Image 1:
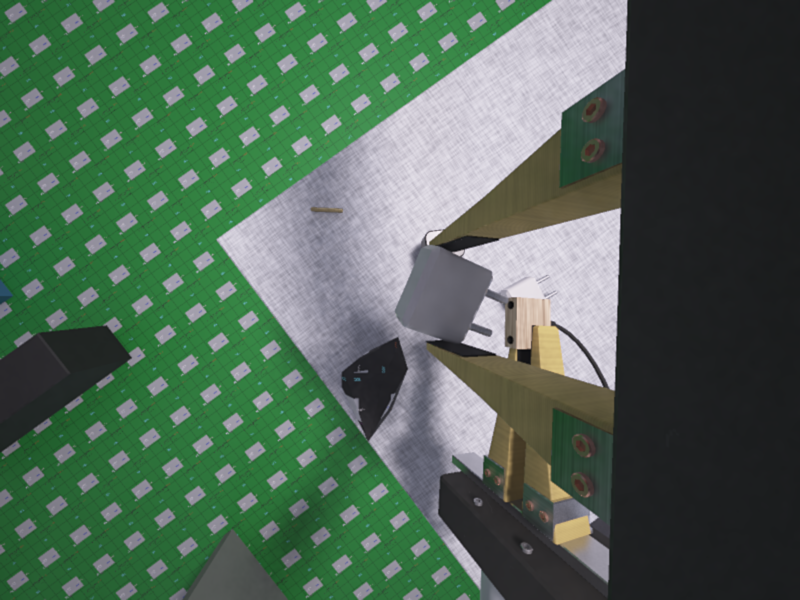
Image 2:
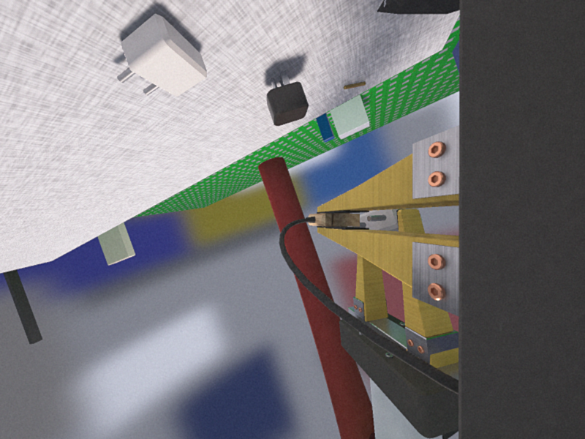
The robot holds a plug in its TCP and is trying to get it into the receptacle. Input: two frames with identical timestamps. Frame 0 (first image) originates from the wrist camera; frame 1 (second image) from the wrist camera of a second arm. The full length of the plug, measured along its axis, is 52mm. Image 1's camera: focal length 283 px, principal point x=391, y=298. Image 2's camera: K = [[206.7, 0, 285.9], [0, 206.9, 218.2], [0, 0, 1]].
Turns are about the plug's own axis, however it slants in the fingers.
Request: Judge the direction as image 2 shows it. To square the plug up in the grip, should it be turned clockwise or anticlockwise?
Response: Clockwise
